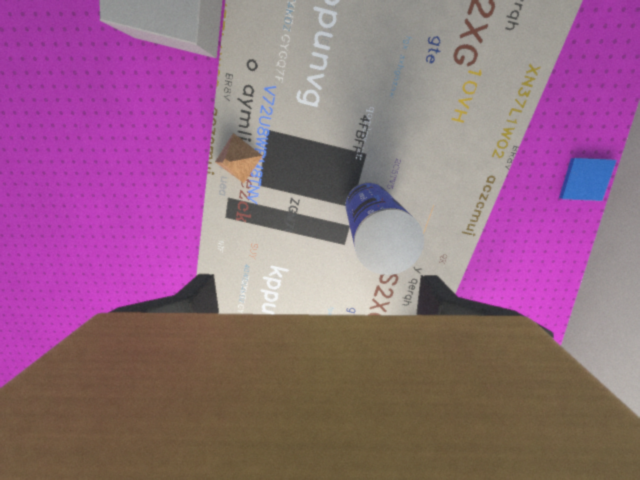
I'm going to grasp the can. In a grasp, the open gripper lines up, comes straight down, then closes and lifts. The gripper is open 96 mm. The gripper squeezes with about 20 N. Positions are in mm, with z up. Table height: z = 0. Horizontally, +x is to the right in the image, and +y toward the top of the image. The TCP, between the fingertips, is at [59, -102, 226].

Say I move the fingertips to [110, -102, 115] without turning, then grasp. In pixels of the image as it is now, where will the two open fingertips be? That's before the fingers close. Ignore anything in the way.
[325, 226] and [443, 226]

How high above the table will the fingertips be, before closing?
115 mm

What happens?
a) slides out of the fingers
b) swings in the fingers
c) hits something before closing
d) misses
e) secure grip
e

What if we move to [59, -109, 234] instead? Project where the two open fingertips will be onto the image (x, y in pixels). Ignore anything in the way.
[212, 314] and [421, 316]

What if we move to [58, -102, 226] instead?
[214, 293] and [415, 294]
